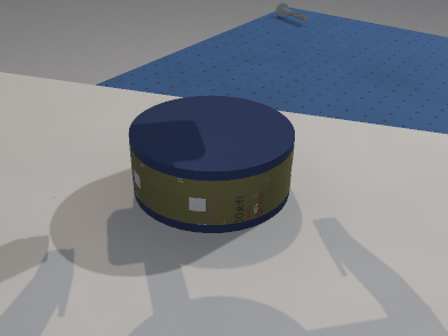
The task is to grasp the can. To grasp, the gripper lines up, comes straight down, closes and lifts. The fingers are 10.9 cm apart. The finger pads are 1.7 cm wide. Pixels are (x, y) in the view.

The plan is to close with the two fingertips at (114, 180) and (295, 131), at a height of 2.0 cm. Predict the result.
It's held firmly, and lifts cleanly.
